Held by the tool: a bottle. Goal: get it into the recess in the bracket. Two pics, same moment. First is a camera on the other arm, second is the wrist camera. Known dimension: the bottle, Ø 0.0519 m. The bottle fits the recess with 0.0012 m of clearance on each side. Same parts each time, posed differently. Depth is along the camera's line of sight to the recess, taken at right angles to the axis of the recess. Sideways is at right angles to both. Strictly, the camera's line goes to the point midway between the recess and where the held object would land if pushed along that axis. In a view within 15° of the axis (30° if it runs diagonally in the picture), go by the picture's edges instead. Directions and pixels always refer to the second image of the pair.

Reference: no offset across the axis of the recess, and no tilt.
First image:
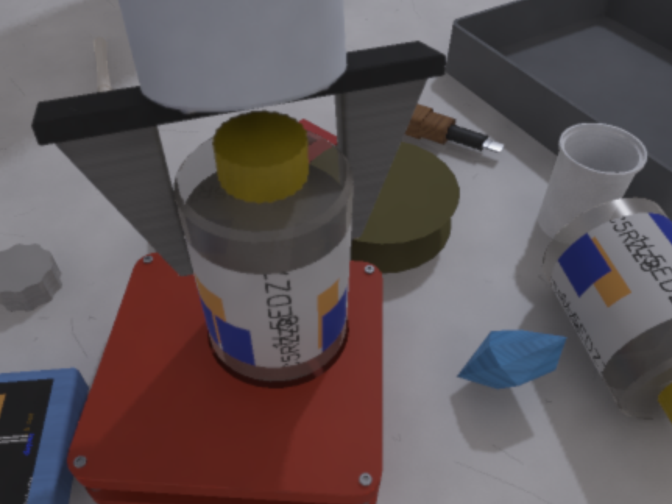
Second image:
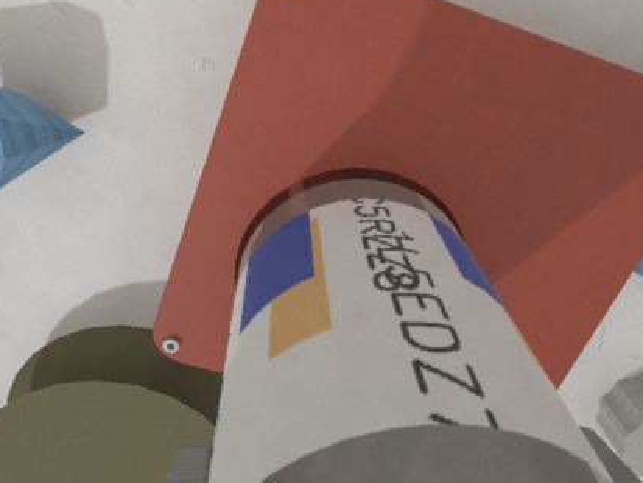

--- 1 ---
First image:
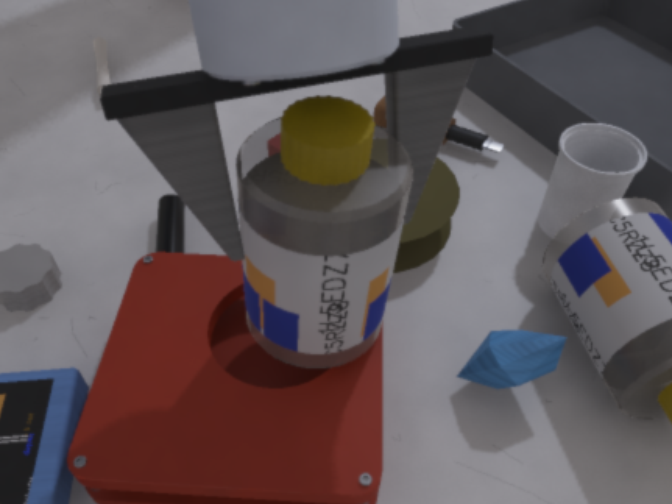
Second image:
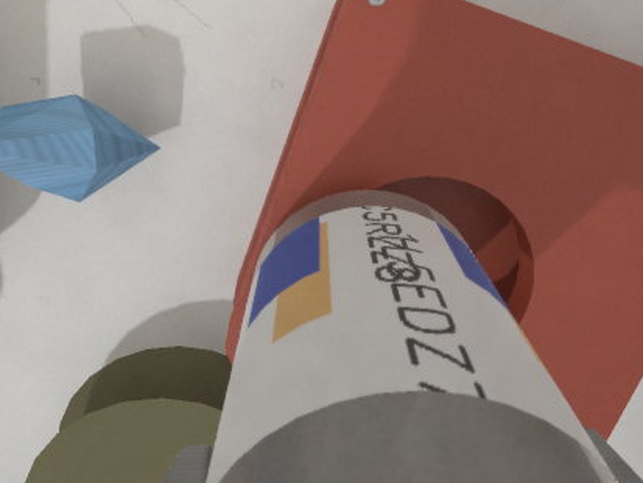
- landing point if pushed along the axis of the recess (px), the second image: (362, 285)
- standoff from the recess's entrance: 2.5 mm

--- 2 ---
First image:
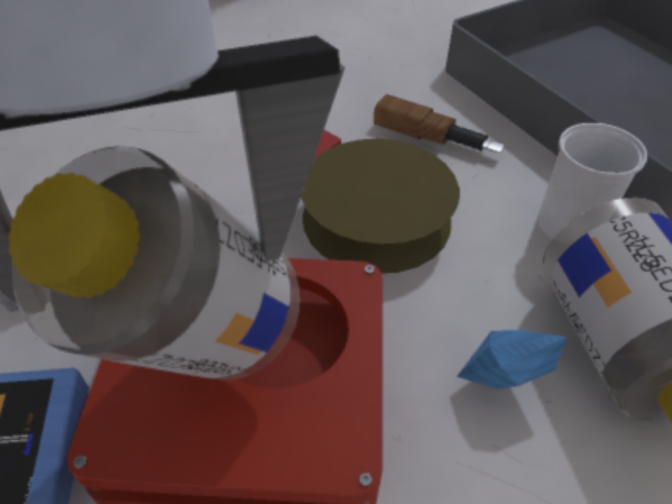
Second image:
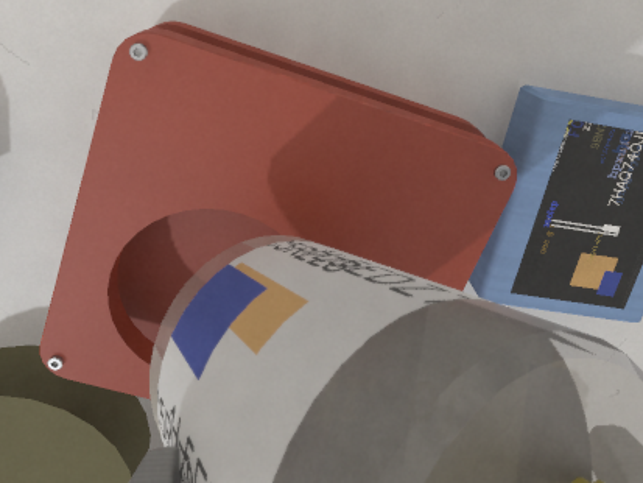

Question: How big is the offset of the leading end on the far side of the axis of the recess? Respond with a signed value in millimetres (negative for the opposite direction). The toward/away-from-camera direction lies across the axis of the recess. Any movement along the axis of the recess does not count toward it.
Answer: -4.6

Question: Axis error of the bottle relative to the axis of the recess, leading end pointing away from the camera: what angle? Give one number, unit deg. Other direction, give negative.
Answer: 24
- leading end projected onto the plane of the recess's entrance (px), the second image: (269, 292)
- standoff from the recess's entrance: 21.1 mm

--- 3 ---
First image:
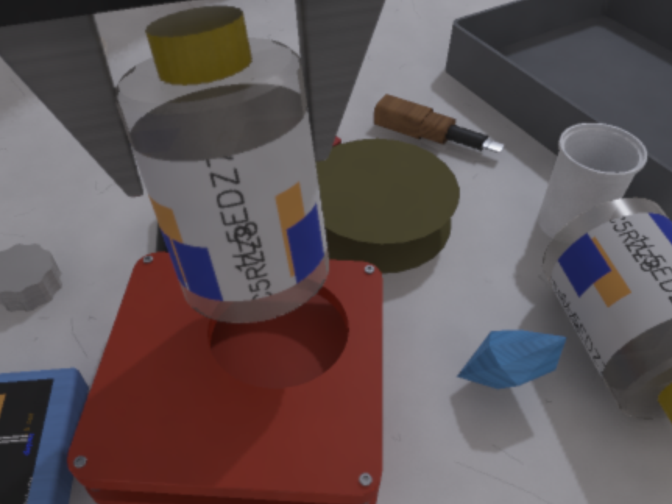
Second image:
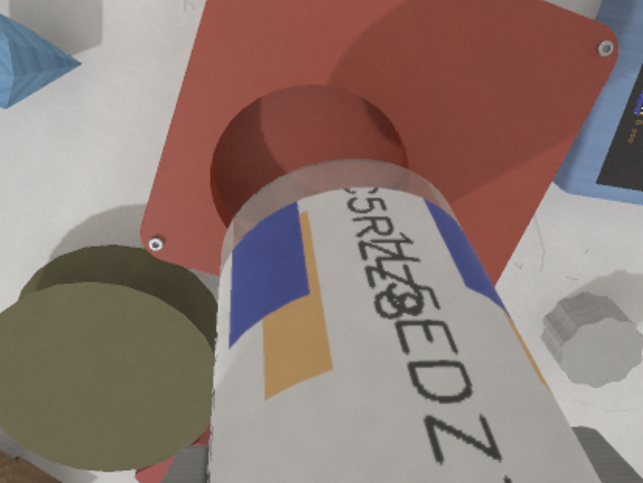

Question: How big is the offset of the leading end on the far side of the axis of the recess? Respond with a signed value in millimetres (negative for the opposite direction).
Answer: 4.9

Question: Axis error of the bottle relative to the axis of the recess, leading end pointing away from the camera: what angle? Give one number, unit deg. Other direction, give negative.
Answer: -12
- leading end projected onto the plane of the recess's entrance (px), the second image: (329, 194)
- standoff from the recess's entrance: 26.2 mm
